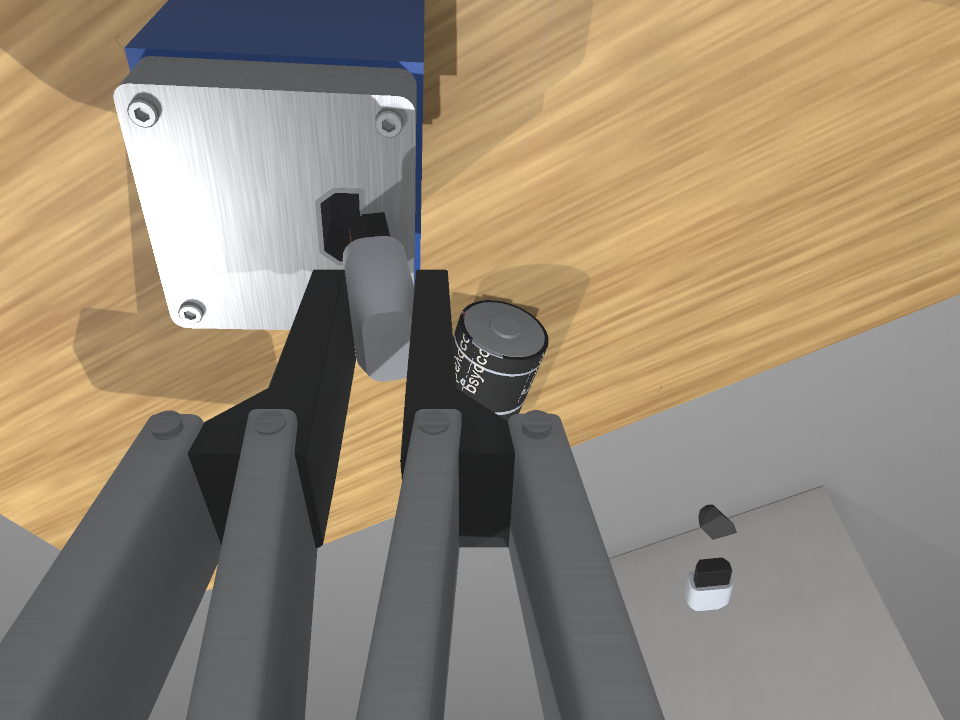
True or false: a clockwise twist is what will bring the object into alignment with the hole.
True
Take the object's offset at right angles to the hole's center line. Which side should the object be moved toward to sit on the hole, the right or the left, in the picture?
left
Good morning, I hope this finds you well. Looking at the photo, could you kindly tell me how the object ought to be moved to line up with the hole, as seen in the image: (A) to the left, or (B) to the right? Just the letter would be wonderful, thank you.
A
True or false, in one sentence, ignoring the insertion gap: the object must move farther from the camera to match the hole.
False, it must not move farther from the camera.
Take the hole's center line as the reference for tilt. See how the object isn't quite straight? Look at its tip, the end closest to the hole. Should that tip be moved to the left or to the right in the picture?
Right
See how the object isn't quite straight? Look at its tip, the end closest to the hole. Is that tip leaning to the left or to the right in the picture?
Left
